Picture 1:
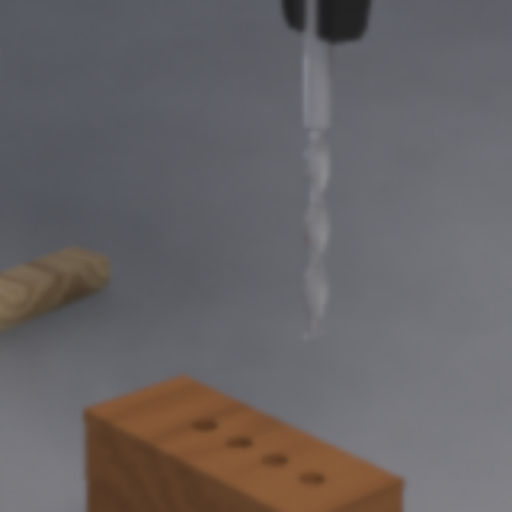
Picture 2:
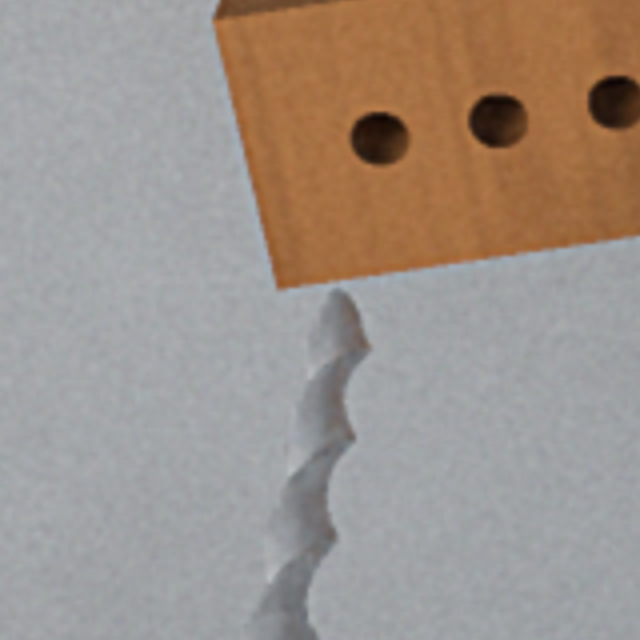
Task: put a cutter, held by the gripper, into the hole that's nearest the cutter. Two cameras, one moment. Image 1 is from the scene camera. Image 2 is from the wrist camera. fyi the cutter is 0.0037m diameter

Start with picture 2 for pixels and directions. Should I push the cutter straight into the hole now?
Yes. It's lined up and straight, so guide it straight in.
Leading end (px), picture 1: [313, 334]
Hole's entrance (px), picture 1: [311, 478]
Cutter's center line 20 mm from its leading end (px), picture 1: [316, 201]
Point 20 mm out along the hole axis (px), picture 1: [313, 352]
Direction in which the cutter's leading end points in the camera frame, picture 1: [-0.02, 0.94, 0.35]
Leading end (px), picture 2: [345, 315]
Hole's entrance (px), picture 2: [379, 139]
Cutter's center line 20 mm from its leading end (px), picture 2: [306, 512]
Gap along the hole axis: 23 mm
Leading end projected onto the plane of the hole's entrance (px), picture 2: [379, 138]
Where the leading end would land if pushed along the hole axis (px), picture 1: [311, 478]
